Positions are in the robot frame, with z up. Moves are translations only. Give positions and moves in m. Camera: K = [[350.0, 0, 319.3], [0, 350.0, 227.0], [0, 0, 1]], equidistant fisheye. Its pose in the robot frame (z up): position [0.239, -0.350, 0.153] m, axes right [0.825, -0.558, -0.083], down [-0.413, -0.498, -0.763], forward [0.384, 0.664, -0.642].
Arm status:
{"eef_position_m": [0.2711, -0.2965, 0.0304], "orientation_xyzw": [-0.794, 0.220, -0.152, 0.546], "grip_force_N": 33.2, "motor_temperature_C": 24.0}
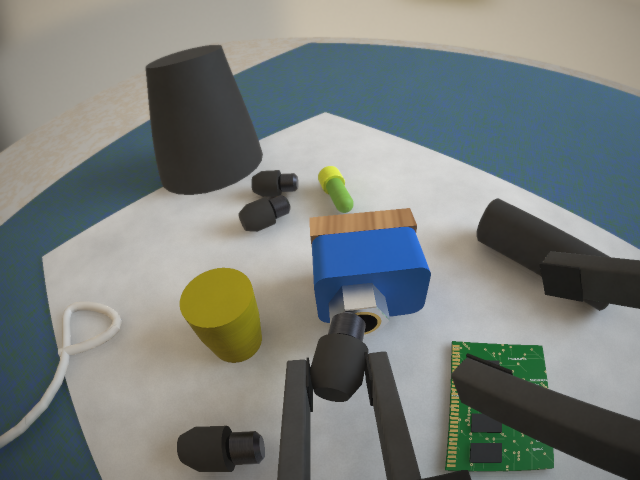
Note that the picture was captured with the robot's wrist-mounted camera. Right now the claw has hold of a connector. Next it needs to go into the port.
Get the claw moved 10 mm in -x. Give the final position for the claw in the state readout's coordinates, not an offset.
[0.2611, -0.2965, 0.0304]
